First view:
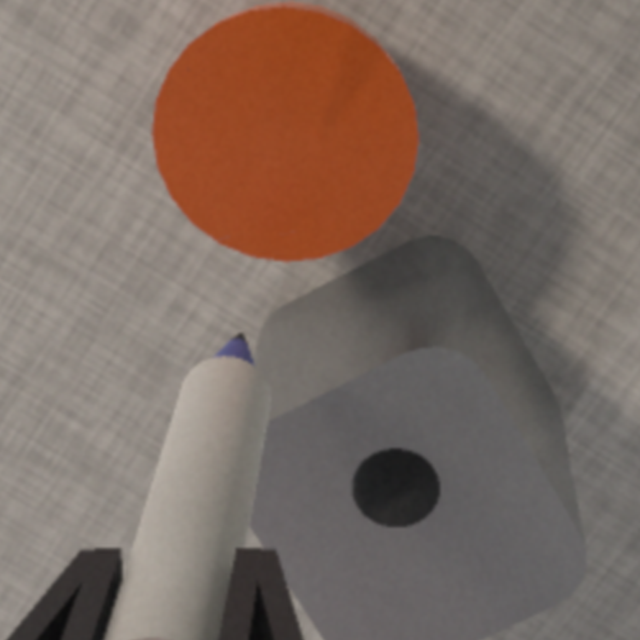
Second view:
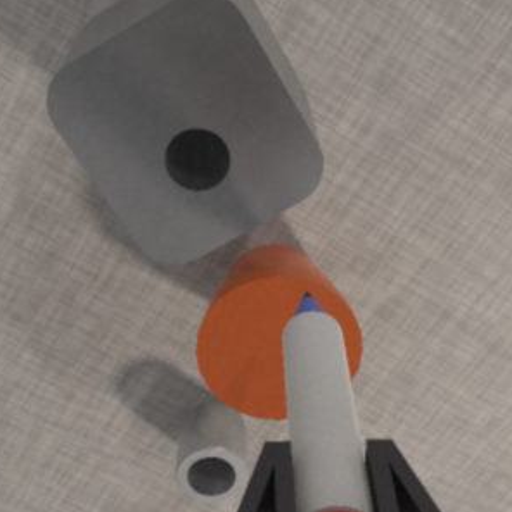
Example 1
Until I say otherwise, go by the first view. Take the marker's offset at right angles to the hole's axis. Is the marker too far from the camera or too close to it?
Too close to the camera, by 25.2 mm.

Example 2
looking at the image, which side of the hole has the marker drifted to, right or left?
left

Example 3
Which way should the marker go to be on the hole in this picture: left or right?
right

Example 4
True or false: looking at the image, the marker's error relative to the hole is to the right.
False
